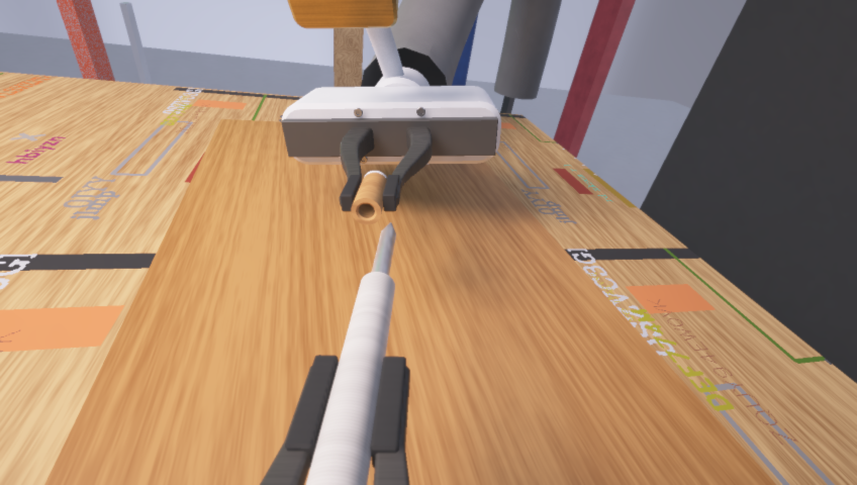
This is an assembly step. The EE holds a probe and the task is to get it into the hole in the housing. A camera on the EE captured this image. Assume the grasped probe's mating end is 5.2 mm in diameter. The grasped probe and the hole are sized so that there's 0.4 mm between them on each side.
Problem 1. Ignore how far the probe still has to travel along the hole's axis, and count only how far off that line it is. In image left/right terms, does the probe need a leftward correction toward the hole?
Yes
